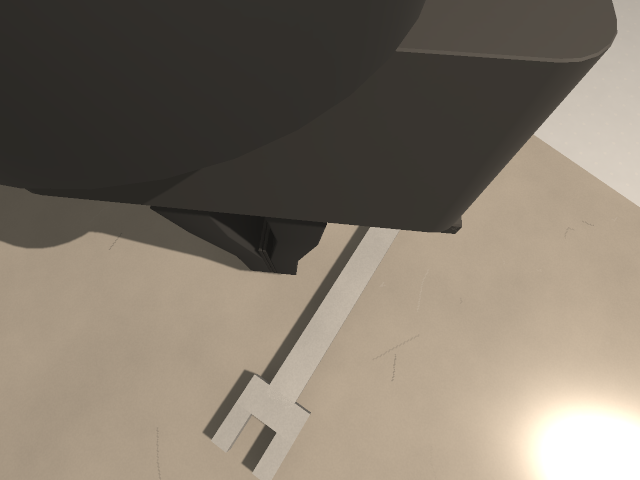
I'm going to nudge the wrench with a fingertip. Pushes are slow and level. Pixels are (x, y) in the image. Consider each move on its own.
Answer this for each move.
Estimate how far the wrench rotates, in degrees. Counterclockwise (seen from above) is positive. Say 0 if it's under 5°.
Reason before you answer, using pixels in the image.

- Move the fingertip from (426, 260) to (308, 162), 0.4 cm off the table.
Center of mass: (333, 312)
Looking along the push, its line passes 5.1 cm right of the center of mass.
Pushing on the right turns it counterclockwise.
Answer: 39

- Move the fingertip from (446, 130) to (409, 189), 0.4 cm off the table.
Center of mass: (333, 312)
The line of the push goes through the center of mass.
That leaves almost no lever to turn it.
Answer: 0
